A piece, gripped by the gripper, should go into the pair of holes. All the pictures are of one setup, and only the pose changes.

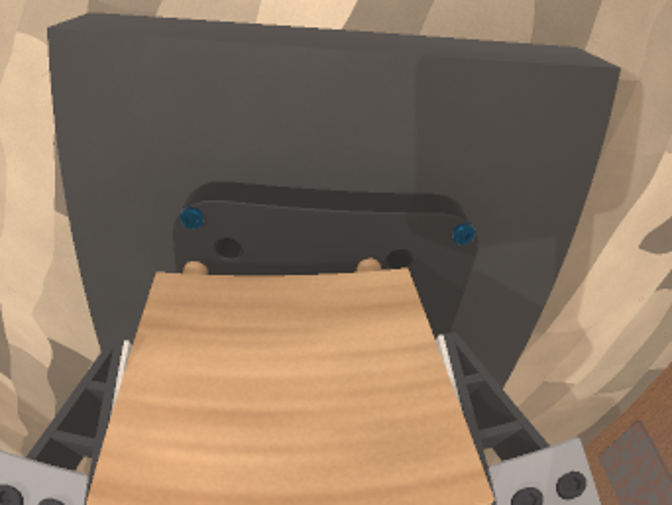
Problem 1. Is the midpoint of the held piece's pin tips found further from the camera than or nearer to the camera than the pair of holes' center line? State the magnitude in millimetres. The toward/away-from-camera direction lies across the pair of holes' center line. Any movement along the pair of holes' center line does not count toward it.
3 mm further

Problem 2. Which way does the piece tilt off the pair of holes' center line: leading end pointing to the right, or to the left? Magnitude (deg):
5° left

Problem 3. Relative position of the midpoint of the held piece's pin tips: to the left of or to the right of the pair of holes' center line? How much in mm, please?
8 mm left

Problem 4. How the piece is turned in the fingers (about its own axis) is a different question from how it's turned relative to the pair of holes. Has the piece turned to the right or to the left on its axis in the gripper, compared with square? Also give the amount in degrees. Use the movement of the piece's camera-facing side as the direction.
0°

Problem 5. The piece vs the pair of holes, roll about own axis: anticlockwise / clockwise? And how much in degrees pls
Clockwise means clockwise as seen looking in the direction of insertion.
4° anticlockwise

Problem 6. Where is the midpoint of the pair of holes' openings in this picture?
(314, 257)

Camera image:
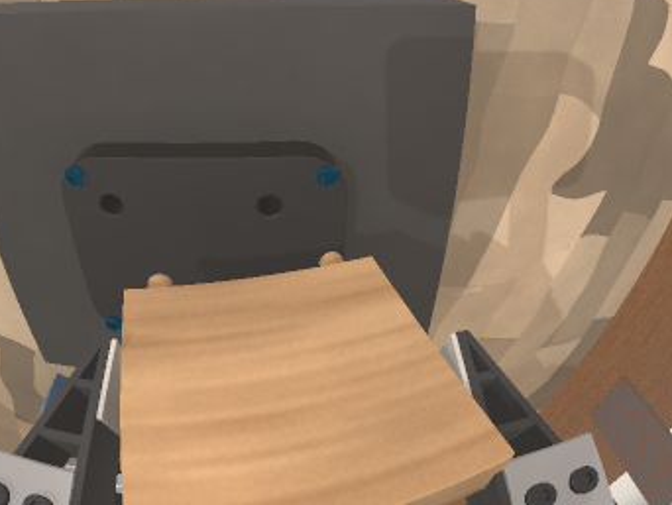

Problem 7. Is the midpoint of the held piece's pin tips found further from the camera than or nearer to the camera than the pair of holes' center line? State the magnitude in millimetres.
8 mm further

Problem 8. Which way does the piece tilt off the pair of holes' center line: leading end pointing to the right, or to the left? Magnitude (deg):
10° left

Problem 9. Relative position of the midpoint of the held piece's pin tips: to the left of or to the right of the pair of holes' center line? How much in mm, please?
16 mm right

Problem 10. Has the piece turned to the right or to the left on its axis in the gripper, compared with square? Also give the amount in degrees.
0°

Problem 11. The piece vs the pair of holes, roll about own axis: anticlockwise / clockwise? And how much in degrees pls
0°

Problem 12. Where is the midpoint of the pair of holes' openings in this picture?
(188, 207)

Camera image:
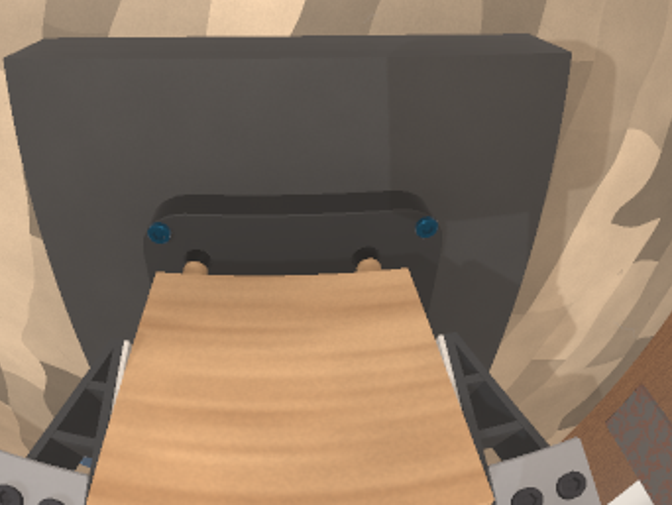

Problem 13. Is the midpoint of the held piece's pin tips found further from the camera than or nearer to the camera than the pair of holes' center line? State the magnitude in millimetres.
0 mm

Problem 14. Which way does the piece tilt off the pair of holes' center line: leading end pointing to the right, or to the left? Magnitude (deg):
0°

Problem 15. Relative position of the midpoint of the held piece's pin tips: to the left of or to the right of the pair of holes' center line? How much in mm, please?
0 mm

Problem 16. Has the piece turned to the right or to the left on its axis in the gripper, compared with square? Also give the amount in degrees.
0°

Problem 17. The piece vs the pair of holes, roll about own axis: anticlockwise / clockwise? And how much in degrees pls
0°

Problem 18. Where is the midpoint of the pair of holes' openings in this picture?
(281, 261)

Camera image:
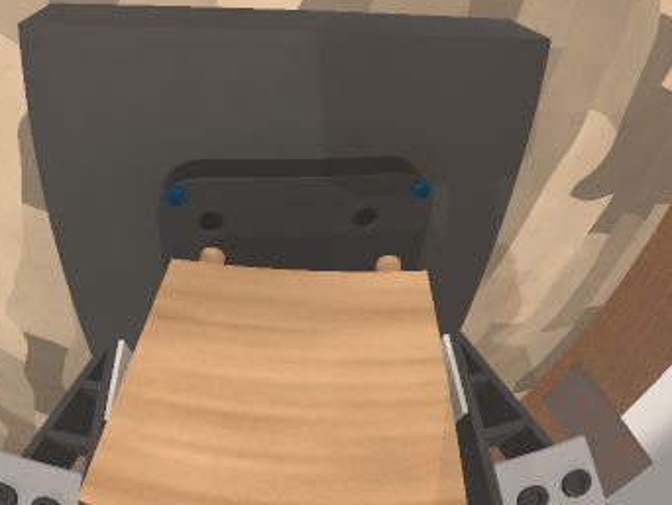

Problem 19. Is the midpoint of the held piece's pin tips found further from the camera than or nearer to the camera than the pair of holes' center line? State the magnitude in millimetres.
0 mm

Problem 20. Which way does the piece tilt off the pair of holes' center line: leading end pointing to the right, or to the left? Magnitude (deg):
13° right

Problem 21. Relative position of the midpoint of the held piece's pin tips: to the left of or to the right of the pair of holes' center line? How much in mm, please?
0 mm

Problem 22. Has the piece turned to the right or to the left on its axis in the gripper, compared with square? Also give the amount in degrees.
0°

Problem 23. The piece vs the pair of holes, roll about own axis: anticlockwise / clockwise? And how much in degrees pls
4° anticlockwise

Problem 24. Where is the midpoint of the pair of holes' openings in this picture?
(290, 222)

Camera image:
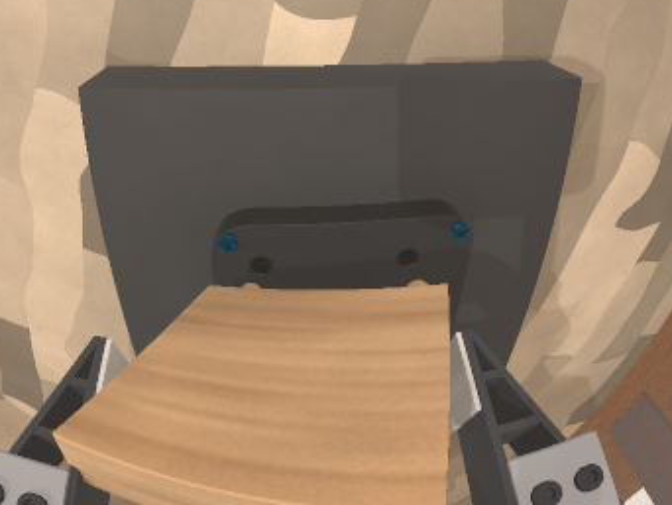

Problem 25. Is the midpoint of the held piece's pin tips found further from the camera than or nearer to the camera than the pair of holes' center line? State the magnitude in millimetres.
5 mm nearer

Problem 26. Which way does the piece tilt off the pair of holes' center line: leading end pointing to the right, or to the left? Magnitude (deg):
16° right

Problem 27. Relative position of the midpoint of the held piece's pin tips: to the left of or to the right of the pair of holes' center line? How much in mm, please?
2 mm left

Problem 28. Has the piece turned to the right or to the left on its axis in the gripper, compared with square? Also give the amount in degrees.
8° left

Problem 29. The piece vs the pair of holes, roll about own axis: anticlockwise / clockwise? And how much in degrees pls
9° anticlockwise

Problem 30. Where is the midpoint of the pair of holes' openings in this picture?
(335, 263)

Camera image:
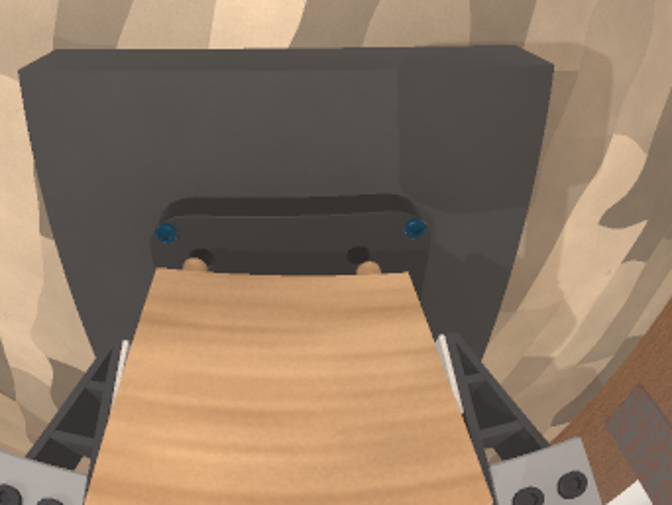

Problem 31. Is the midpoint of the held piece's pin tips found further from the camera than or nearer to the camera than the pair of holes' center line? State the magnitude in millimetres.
5 mm nearer

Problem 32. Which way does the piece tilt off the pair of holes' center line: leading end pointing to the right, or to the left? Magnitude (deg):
0°

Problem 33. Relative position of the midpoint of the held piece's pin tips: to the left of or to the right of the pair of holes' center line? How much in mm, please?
0 mm

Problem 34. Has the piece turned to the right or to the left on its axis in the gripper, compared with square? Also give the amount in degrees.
3° right

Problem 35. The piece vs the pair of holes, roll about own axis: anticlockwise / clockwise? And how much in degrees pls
3° clockwise

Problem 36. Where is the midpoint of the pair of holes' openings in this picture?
(280, 259)

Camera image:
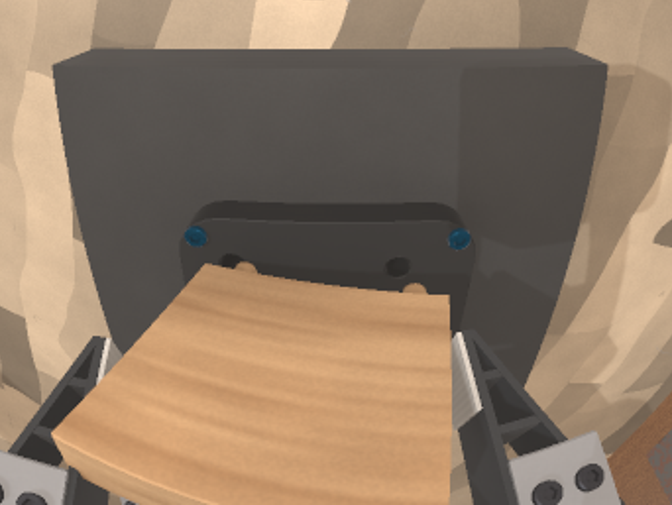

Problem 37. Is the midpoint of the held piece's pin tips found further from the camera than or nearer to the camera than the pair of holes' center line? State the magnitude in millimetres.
1 mm further

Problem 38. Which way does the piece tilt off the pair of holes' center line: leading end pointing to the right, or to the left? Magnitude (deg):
10° right

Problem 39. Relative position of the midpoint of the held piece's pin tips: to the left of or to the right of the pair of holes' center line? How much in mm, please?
4 mm right

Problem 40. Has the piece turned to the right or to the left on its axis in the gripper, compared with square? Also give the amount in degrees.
1° right

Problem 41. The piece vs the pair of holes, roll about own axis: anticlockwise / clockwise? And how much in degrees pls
1° clockwise

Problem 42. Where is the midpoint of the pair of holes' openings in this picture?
(314, 268)

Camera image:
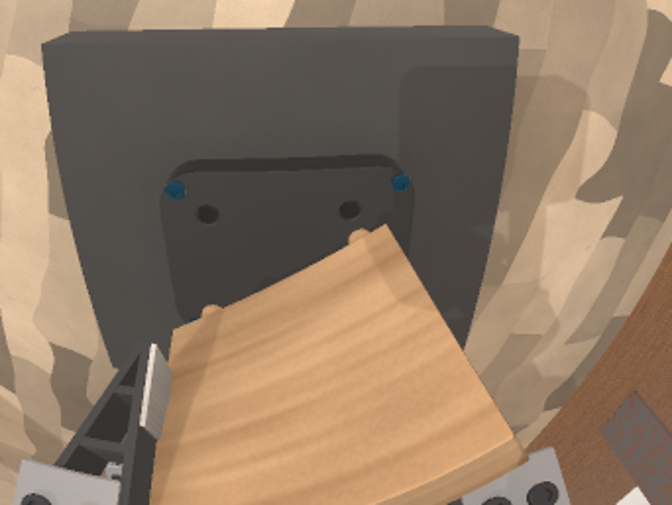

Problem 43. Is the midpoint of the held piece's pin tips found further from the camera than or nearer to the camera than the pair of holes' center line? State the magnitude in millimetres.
3 mm further

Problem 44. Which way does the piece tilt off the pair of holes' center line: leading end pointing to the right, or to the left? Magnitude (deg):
2° left

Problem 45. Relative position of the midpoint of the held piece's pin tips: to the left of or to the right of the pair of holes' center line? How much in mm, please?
0 mm

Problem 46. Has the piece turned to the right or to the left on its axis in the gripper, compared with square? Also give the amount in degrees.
30° left

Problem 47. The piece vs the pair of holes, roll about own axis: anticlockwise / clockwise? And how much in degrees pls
29° anticlockwise

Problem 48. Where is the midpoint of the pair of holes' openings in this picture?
(279, 214)
